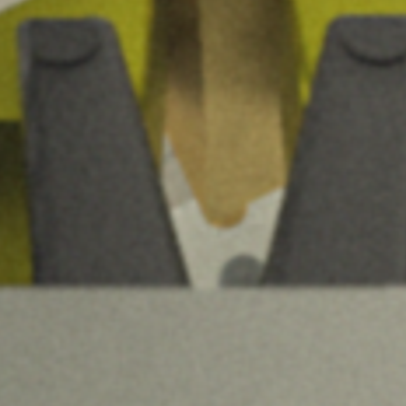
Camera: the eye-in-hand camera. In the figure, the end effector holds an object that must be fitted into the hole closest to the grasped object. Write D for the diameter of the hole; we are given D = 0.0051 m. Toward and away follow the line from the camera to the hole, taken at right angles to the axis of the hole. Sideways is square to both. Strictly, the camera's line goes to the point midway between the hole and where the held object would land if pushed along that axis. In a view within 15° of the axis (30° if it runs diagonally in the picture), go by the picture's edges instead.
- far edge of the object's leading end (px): [215, 182]
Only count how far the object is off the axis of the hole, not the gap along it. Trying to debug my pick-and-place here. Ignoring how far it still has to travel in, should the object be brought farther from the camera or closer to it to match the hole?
Closer
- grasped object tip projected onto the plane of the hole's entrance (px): [235, 233]
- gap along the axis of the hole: 5 mm
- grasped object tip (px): [224, 205]
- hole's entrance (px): [242, 281]
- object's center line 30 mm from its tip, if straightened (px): [147, 12]
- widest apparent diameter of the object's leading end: 50 px
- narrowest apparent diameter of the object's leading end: 49 px
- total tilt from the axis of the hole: 12°
